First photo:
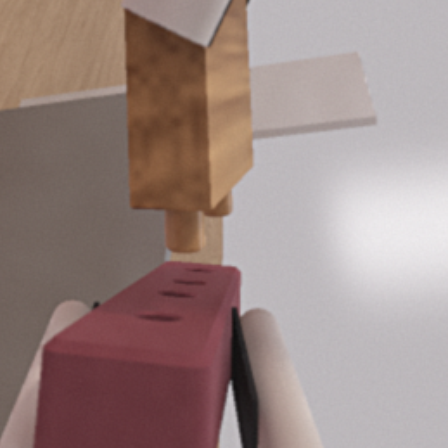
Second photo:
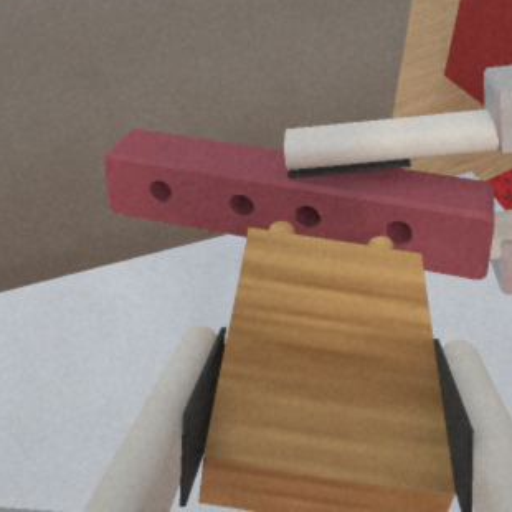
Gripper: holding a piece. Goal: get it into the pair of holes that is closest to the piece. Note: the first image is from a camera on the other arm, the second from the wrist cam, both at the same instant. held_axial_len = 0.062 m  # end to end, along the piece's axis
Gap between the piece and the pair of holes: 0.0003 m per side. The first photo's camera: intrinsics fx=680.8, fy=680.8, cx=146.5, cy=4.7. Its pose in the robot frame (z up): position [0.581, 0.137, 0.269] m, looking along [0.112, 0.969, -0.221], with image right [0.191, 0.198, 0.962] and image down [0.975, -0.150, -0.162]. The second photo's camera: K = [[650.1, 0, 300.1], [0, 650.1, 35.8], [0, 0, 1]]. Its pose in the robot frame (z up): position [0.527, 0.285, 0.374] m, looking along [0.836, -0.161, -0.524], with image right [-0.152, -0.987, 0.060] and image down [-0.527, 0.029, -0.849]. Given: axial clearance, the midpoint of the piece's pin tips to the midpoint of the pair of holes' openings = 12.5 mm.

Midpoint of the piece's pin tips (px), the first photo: [202, 229]
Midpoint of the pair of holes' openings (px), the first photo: [169, 304]
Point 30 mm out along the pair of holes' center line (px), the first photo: [178, 129]
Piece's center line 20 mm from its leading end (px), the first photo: [198, 118]
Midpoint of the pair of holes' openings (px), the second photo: [352, 225]
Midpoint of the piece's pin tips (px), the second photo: [331, 237]
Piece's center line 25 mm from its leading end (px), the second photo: [329, 317]
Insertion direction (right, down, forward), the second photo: [0.26, -0.35, 0.90]
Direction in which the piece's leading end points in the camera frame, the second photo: [0.06, -0.42, 0.90]
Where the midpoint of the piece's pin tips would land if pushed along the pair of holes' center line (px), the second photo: [341, 208]
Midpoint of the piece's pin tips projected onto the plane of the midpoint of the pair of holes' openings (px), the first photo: [199, 304]

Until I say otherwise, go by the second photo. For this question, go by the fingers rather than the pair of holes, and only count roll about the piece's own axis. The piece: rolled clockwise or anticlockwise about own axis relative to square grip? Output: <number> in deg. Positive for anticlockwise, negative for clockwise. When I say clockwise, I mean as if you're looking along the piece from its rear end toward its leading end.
-8

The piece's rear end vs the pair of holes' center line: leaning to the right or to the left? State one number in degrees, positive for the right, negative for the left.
12

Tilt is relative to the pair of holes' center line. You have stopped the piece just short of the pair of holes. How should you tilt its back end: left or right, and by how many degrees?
Left, 12°

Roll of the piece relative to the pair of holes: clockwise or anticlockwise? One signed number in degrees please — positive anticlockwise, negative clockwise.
-8

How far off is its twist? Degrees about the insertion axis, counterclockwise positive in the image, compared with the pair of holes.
-8

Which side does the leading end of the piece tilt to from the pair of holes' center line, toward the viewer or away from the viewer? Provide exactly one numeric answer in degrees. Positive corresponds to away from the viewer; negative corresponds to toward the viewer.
-1

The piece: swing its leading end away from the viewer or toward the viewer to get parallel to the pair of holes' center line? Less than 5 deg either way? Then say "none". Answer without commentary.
none

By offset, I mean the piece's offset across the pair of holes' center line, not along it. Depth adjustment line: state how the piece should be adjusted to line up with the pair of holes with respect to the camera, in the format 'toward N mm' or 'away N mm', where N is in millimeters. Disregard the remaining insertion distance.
away 4.1 mm

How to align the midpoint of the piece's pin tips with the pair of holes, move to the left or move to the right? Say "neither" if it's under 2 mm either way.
Right

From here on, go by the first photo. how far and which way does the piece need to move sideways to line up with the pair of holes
5.2 mm left

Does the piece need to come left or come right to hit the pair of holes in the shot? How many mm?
Left, 5.2 mm

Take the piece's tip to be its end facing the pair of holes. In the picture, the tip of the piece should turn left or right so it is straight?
left

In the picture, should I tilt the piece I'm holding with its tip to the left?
Yes
